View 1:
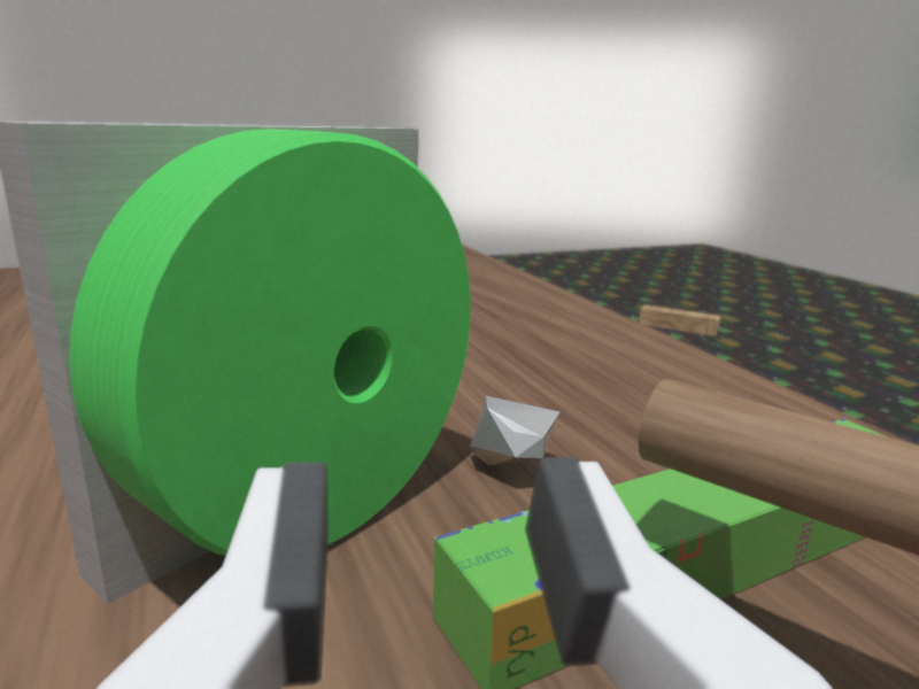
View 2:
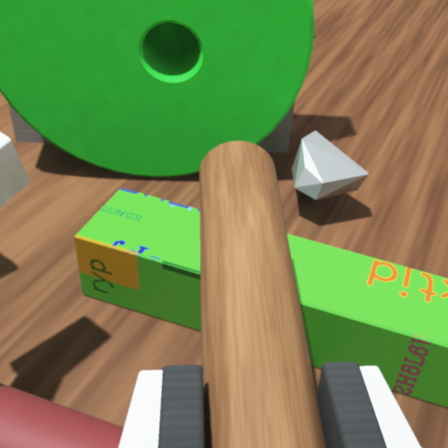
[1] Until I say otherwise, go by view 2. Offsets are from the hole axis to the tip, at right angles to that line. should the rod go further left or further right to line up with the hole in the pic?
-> further left
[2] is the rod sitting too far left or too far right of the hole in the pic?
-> too far right
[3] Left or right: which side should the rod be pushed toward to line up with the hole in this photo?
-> left
